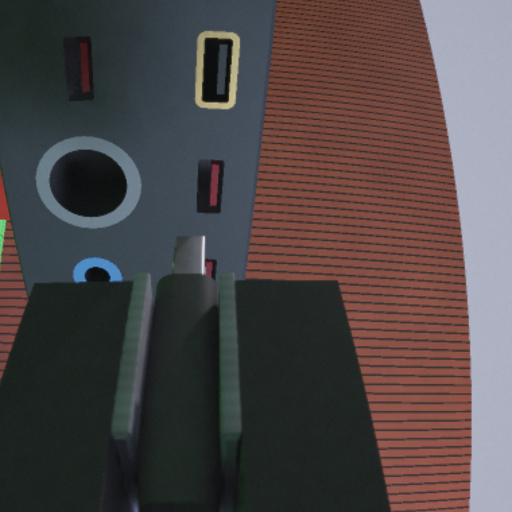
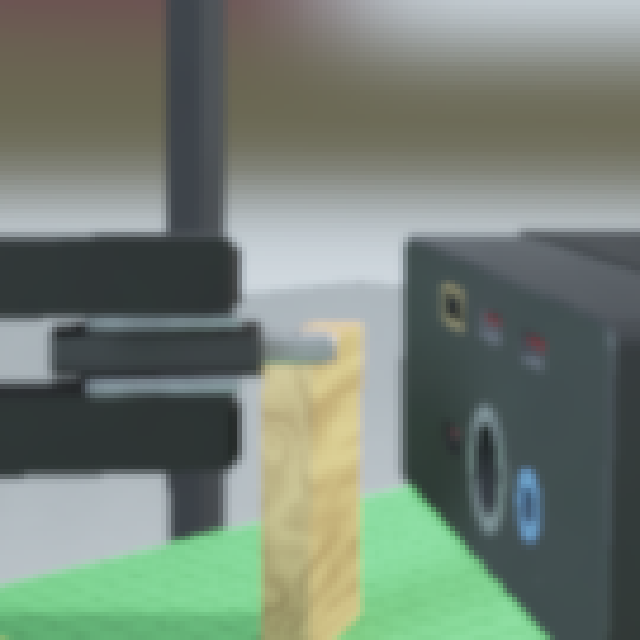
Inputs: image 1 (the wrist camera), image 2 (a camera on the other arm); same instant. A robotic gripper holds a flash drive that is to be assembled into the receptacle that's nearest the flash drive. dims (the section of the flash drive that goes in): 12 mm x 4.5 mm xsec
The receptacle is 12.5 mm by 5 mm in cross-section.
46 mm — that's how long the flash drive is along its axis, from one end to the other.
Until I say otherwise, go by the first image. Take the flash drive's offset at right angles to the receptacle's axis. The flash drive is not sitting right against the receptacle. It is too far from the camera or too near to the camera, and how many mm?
Too near to the camera, by 1 mm.

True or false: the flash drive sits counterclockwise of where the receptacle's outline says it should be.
True.

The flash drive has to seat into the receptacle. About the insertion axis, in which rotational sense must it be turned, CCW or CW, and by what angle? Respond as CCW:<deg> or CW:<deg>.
CW:3

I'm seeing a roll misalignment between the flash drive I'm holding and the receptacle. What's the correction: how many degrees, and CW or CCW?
3° CW

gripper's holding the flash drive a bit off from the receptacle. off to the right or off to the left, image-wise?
to the left

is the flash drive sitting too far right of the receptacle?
no

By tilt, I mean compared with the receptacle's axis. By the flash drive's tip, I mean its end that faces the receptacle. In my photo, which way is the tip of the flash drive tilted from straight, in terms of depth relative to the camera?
Away from the camera

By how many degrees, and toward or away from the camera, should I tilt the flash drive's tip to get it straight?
4 degrees, toward the camera.
